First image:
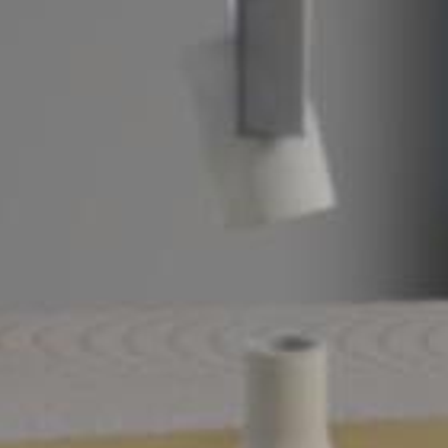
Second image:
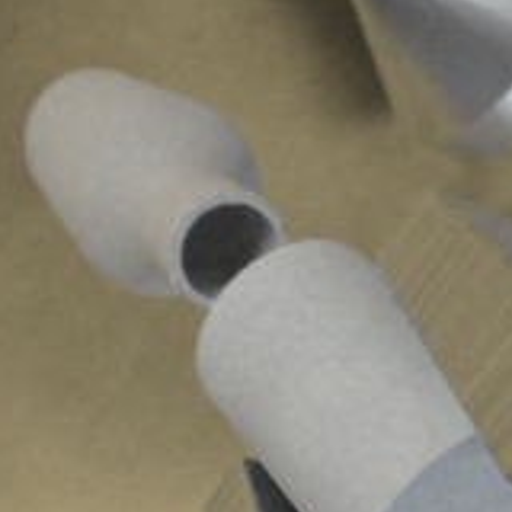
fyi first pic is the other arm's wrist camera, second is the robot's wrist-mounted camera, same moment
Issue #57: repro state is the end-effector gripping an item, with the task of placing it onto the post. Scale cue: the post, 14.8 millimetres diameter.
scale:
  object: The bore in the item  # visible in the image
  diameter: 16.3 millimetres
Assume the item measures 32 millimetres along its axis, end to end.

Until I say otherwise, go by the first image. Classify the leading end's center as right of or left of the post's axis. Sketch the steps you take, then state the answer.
Leading end at (277, 216), post at (285, 343)
Gap along the axis ≈ 22.5 mm
Pushed straight on, it lands at (277, 340)
Its miss has a component of 7.7 px left
Scale that way ≈ 5.6 px/mm
Offset = 7.7 / 5.6 = 1.4 mm
Answer: Left
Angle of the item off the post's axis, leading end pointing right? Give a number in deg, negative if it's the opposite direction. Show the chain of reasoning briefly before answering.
Leading end at (277, 216)
30 mm back along its center line: (236, 47)
If it were straight, that would be at (277, 43)
The difference has a component of 41.8 px left
At about 5.86 px/mm, that's 41.8 / 5.86 = 7.1 mm
Its rear end leans asin(7.1 / 30) = 14° that way, so its leading end points right
Answer: 14
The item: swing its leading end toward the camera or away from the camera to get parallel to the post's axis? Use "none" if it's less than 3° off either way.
Away
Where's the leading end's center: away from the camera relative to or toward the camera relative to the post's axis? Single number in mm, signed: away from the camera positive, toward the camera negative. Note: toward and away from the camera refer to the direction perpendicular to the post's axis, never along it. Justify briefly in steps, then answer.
The first image: leading end at (277, 216), post at (285, 343)
The second image: leading end at (289, 333), post at (229, 252)
Let g be the gap along the axis, d the offset away from the first image's camera, and s the offset to the right in the first image
s ≈ -1.4 mm
In the first image it looks 22.5 mm out along the axis: 0.97 g + 0.24 d = 22.5
In the second image it looks 2.4 mm across the axis (down is positive): 0.98 d + 0.18 s = 2.4
Solving: g = 22.5 mm, d = 2.7 mm
Answer: 2.7
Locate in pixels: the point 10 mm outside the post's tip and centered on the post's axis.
(285, 289)
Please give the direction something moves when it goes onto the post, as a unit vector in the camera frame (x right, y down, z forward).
[-0.04, 0.97, 0.25]
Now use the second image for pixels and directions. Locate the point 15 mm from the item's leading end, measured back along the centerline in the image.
(367, 412)
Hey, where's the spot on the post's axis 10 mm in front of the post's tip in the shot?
(254, 273)
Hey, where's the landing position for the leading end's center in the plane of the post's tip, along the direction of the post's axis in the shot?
(226, 277)
